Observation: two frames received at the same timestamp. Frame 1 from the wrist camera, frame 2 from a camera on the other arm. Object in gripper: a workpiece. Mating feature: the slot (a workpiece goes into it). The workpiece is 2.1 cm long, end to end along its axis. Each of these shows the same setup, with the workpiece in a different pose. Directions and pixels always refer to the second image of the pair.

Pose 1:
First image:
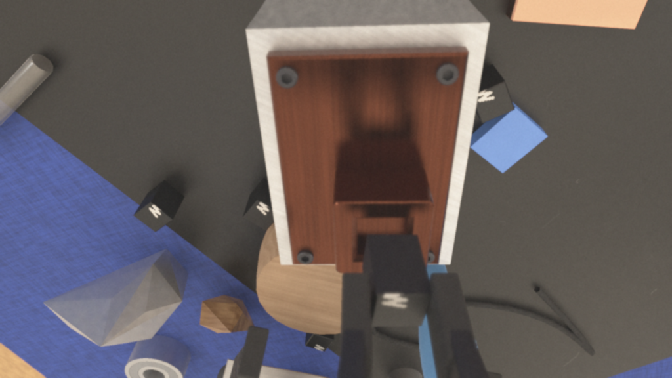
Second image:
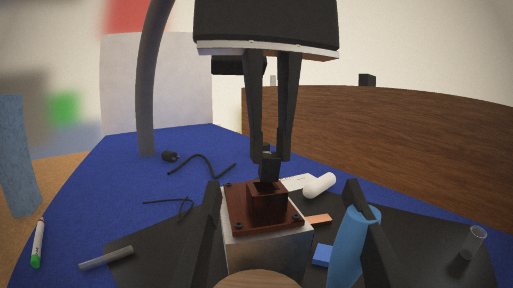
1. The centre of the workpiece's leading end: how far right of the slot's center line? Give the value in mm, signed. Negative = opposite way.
+1
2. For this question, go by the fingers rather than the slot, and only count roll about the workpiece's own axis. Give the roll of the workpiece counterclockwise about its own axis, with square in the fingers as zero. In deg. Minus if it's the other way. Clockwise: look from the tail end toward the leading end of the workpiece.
-6
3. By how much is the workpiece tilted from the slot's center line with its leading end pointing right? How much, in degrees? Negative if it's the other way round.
-6
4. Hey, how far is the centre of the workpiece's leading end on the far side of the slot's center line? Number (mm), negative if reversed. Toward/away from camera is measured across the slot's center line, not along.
+2
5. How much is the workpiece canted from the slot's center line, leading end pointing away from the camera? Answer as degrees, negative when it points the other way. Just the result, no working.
+4
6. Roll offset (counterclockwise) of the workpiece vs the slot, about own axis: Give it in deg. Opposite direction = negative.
-6
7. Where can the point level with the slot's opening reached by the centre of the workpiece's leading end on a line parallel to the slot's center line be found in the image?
(267, 184)
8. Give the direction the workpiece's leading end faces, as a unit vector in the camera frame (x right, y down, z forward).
[-0.10, 0.94, 0.32]

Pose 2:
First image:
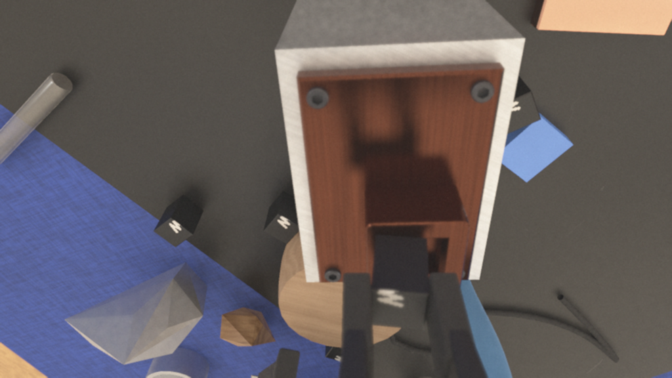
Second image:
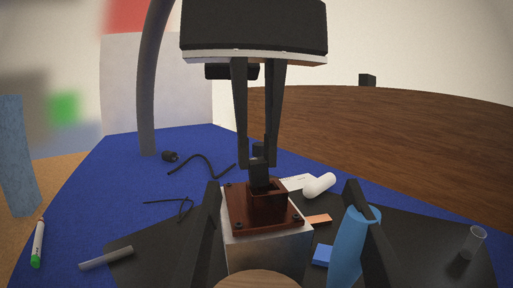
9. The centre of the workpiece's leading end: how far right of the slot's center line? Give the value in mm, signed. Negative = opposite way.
-6
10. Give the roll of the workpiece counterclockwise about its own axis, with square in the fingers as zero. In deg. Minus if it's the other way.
0
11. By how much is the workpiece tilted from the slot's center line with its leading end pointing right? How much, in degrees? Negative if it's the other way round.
+6
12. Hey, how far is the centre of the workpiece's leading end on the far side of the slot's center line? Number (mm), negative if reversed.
+3
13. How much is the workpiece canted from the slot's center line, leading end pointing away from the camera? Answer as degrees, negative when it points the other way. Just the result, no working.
+3
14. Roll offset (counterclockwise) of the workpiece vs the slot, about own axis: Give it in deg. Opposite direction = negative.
-1
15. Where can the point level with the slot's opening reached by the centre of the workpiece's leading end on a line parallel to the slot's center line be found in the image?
(259, 184)
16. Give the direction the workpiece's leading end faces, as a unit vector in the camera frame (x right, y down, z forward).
[0.10, 0.95, 0.29]

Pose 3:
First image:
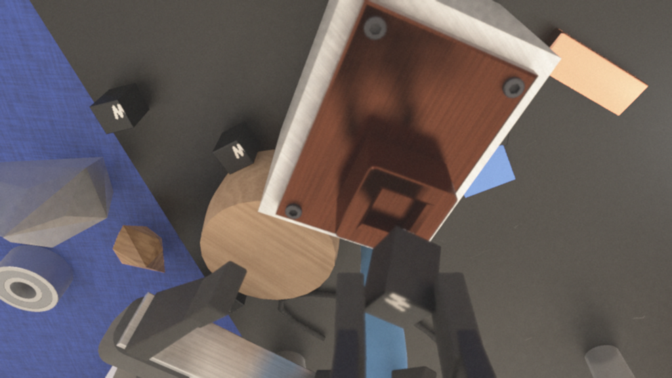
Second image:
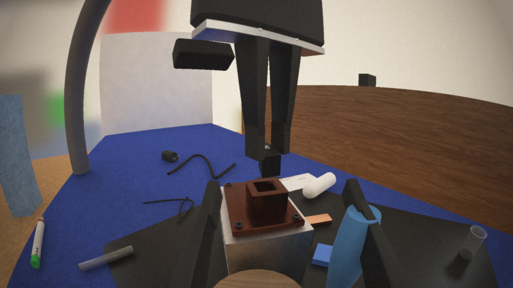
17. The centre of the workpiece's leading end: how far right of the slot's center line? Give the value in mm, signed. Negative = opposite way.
+2
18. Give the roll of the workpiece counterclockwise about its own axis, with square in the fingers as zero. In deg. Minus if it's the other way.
-26
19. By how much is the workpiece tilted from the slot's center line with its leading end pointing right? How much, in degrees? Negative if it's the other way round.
+1
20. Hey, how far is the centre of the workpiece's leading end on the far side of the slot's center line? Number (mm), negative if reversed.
+1
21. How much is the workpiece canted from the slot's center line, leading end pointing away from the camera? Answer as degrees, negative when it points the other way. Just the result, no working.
+17
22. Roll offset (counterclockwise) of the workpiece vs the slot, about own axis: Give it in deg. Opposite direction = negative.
-3
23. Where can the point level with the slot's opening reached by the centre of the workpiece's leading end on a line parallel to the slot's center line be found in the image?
(268, 185)
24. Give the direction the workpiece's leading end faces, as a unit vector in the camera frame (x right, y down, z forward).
[0.03, 0.85, 0.52]
